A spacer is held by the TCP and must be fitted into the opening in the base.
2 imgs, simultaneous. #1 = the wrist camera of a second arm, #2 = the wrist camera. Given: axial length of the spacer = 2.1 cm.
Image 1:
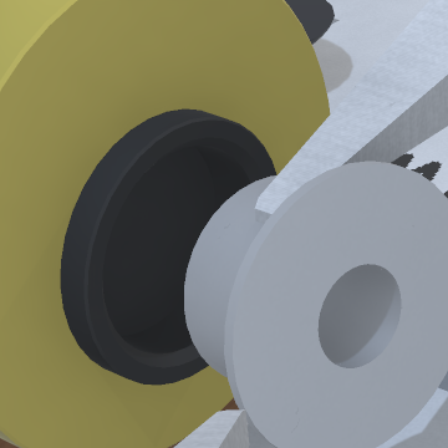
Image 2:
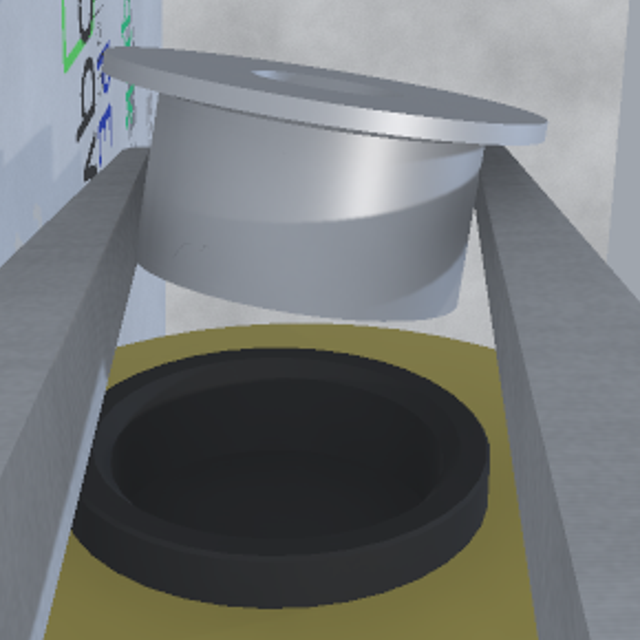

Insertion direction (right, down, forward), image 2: [-0.03, 0.96, 0.28]
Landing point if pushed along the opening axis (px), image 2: (293, 435)
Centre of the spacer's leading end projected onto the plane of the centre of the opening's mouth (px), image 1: (188, 247)
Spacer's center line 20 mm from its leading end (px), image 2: (327, 88)
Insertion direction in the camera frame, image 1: [-0.85, -0.32, 0.42]
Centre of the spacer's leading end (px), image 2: (296, 276)
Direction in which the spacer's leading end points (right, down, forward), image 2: [-0.16, 0.98, 0.09]
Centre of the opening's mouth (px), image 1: (192, 254)
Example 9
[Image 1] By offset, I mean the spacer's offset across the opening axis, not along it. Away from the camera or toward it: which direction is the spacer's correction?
Away from the camera.
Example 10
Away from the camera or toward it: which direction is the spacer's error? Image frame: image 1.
Toward the camera.
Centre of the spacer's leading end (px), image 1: (275, 280)
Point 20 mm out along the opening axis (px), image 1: (286, 290)
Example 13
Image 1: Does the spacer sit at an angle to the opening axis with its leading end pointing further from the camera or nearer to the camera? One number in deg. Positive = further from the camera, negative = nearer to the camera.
13
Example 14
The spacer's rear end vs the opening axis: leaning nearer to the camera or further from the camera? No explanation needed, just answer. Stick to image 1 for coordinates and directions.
Nearer
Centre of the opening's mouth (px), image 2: (278, 437)
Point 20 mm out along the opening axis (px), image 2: (280, 264)
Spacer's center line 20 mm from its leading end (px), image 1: (358, 315)
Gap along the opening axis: 18.5 mm
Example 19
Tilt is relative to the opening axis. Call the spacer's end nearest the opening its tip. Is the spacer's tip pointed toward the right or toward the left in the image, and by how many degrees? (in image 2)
Toward the left, 8°
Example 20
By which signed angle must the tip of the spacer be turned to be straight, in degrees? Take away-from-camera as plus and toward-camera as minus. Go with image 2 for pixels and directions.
+11°
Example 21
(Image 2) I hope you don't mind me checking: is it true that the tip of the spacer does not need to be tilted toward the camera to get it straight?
Yes
